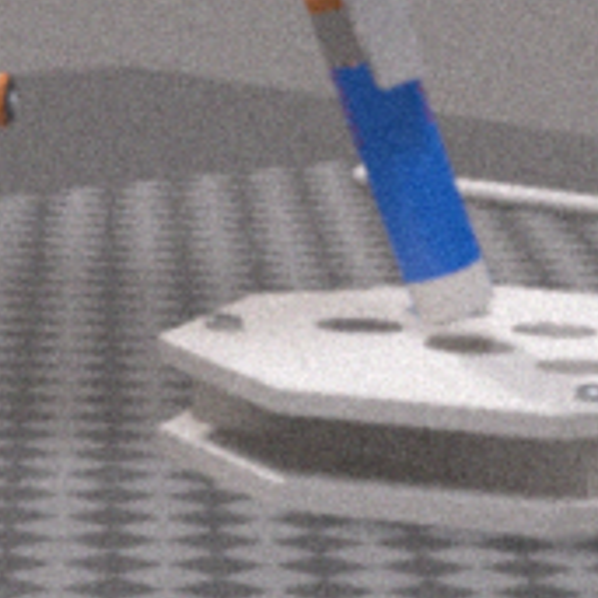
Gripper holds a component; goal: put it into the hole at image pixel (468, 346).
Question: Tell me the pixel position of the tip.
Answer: (458,311)
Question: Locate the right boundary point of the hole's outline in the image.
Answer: (515,348)
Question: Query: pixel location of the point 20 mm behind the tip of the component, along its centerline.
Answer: (406,164)
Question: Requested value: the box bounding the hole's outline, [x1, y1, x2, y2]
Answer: [421, 337, 515, 354]
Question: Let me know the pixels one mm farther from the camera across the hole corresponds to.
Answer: 1.4
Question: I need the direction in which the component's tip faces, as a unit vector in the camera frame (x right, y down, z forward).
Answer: [0.27, 0.89, 0.36]
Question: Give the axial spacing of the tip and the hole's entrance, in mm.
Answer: 3.3
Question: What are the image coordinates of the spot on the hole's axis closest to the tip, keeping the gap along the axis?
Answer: (469,320)
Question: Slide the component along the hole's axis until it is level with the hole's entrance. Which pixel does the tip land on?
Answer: (457,336)
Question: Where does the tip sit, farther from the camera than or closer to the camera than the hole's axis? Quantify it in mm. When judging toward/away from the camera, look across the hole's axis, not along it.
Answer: Unclear from this view: somewhere between 2.0 mm closer and 9.0 mm farther. I'd look again from closer, or from another side.
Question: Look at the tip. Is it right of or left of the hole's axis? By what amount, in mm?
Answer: 1.4 mm left
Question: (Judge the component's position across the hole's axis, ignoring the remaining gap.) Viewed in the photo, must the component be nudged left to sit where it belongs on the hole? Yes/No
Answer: No
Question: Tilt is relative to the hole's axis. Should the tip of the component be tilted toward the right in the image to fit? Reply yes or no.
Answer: no
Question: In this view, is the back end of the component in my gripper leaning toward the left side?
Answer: Yes
